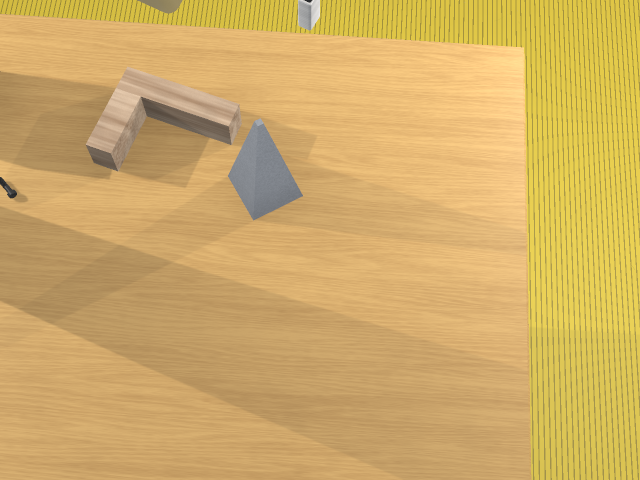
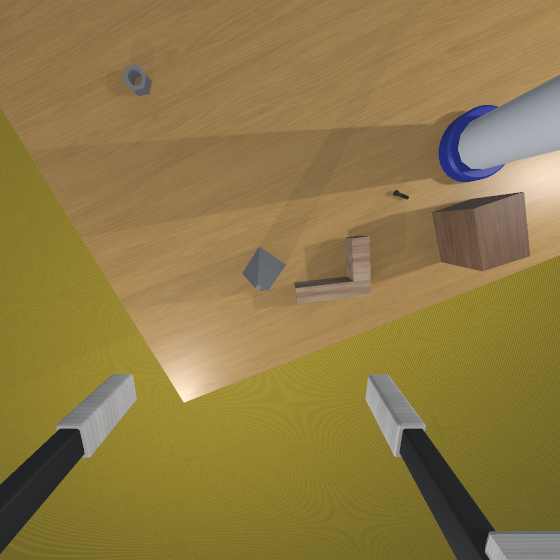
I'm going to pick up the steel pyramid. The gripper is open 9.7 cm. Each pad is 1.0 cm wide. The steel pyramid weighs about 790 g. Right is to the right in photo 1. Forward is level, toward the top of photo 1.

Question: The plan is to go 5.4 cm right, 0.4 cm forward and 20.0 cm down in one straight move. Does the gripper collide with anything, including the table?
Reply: No
